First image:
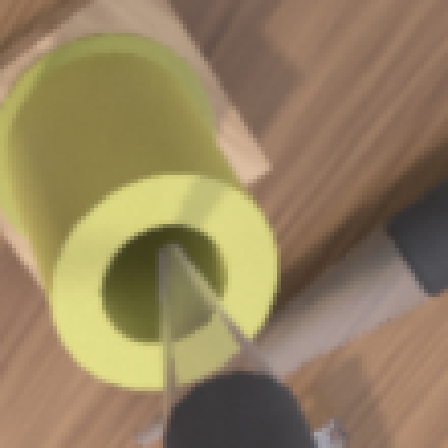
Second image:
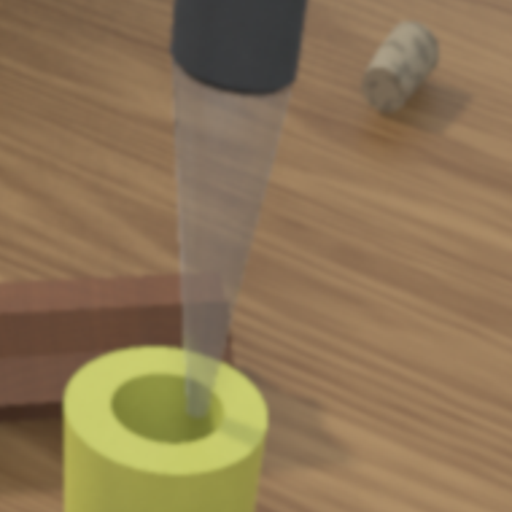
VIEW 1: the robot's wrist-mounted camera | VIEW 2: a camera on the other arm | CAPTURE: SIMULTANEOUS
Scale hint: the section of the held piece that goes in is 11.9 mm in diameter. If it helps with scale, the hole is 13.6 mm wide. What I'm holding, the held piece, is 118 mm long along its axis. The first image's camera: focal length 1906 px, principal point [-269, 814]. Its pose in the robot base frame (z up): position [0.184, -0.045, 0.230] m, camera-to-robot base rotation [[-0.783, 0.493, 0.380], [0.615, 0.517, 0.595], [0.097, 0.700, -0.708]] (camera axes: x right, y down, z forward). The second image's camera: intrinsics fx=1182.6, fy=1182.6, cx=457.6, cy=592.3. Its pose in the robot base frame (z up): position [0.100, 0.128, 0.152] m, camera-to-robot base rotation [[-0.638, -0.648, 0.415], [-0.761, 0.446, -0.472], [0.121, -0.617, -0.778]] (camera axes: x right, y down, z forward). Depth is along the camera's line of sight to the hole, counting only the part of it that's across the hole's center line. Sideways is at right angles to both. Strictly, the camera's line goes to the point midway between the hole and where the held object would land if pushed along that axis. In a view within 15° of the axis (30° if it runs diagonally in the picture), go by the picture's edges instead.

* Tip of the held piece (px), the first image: [169, 255]
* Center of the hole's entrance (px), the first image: [163, 285]
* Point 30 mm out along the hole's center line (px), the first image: [221, 410]
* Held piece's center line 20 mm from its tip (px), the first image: [196, 332]
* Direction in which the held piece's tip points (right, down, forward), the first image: [0.05, -0.61, 0.79]
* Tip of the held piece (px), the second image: [197, 411]
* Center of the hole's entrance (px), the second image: [168, 407]
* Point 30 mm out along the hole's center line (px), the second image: [185, 182]
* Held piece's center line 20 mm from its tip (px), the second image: [212, 265]
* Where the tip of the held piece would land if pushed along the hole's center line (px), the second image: [197, 412]
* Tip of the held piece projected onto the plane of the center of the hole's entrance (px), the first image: [169, 254]
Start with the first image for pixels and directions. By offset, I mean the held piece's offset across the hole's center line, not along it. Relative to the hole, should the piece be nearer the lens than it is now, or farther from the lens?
Farther
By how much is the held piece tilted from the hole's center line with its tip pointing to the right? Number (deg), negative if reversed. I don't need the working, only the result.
3
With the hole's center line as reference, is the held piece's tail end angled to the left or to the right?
Left
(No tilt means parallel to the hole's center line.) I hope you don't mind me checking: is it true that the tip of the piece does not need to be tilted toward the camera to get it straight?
No
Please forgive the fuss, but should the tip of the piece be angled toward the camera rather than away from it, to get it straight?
Yes
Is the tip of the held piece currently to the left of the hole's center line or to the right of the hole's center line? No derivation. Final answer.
Right
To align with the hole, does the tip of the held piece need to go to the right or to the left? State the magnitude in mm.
Left, 2 mm
